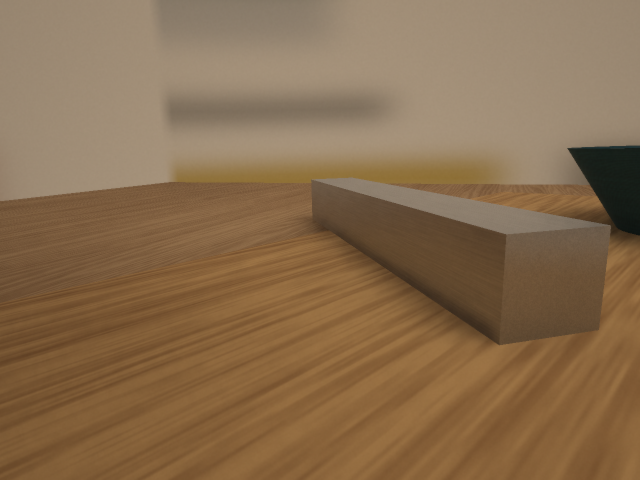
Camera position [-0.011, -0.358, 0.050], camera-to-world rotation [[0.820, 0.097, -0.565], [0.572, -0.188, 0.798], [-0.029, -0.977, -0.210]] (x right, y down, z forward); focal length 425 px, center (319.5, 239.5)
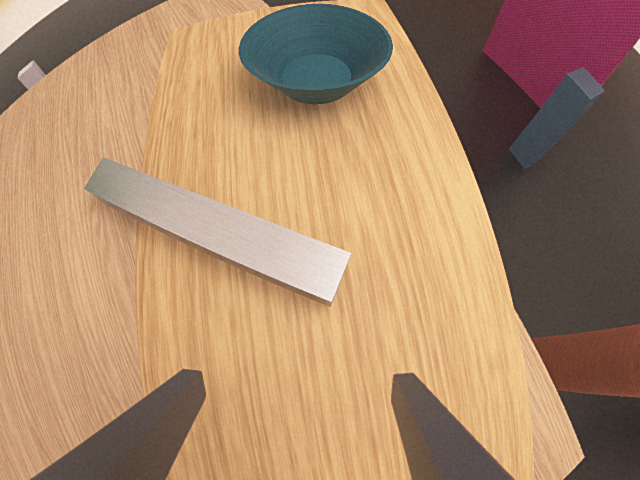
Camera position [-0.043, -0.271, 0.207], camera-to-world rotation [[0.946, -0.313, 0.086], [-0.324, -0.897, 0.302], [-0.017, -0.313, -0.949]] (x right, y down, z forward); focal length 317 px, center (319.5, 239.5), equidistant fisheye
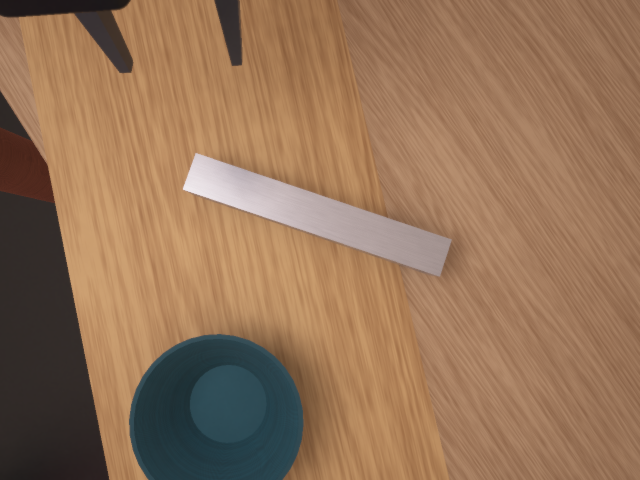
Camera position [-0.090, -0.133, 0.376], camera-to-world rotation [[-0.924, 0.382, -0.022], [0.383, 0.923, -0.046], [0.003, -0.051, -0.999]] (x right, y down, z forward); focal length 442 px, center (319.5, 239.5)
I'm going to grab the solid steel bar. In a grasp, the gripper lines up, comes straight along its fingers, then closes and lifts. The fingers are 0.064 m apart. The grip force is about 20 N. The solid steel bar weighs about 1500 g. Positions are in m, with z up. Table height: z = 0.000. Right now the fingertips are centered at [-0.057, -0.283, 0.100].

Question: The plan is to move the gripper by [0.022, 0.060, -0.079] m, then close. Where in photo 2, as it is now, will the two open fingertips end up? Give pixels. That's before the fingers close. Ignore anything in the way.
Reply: [259, 262] and [364, 261]

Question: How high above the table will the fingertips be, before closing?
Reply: 0.021 m

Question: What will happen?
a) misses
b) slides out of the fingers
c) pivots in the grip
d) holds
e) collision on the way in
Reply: e
